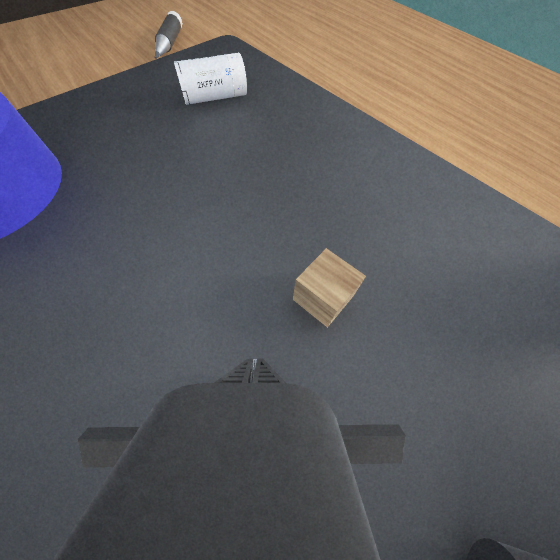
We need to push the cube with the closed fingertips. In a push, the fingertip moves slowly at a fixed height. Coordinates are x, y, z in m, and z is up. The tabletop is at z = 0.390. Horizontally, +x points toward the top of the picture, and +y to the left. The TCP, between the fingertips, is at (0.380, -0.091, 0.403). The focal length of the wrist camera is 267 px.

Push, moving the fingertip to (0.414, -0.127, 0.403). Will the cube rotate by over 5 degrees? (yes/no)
yes

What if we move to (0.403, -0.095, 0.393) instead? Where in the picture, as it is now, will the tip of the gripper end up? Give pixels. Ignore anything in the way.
(264, 330)
